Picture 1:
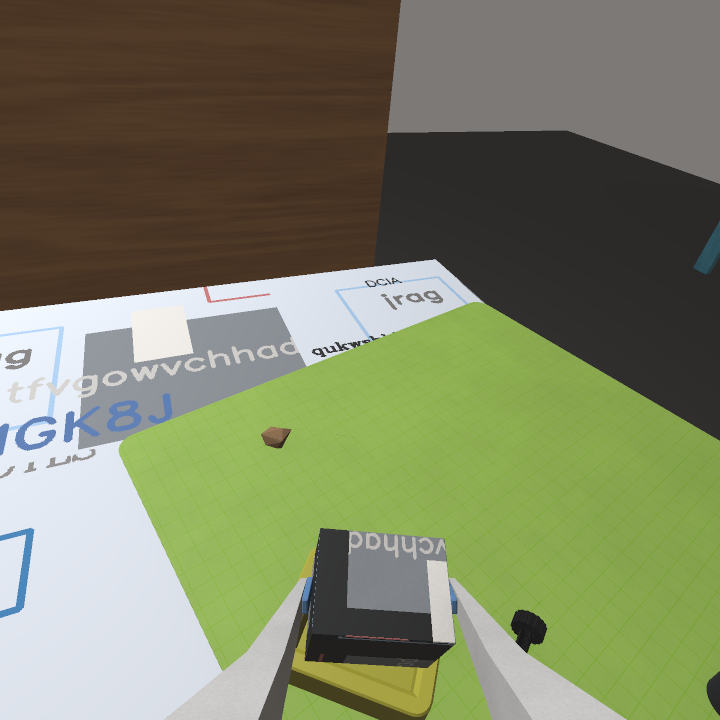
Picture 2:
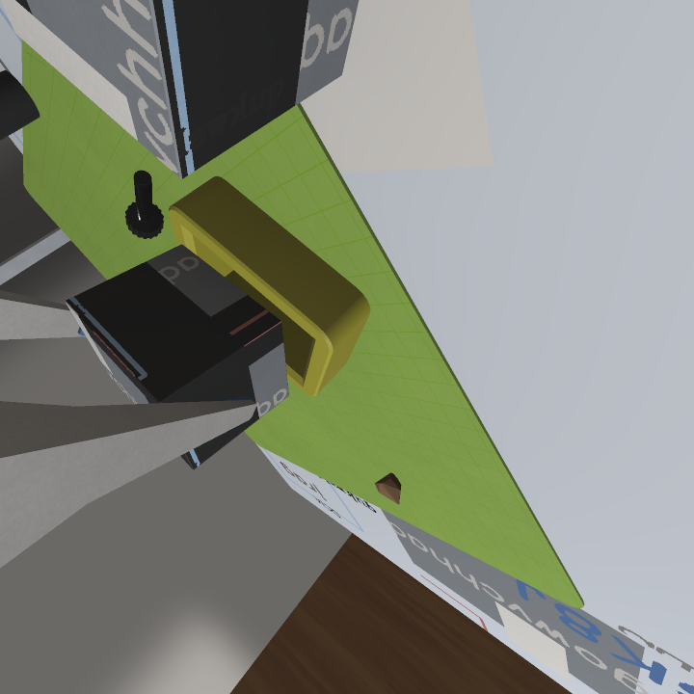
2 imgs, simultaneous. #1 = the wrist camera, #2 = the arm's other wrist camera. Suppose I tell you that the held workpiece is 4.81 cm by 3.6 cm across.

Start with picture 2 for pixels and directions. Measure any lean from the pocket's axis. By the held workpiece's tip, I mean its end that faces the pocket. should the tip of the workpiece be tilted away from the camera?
no

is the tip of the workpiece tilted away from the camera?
yes

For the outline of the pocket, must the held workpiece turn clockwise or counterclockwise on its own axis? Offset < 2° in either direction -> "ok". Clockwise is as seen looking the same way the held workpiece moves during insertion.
clockwise

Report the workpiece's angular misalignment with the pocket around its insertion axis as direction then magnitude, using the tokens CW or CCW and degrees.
CCW 17

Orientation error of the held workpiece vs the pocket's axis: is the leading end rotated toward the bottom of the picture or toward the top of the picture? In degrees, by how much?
8° down
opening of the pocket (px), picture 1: (365, 618)
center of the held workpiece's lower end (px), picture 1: (366, 614)
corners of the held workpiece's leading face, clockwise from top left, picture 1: (312, 565), (420, 574), (427, 668), (304, 661)
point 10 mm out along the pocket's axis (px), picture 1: (367, 607)
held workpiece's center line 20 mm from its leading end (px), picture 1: (375, 598)
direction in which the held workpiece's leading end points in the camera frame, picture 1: [-0.15, 0.68, 0.72]
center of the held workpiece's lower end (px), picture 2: (237, 321)
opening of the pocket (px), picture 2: (248, 314)
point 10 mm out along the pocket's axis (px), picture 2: (225, 333)
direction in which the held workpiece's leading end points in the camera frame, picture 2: [0.69, -0.54, 0.48]
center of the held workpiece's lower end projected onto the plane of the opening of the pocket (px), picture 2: (247, 313)
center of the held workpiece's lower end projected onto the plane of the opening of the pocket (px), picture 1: (366, 619)

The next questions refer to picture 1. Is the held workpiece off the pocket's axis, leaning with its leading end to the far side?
yes

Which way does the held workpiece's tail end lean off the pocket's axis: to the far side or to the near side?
near side
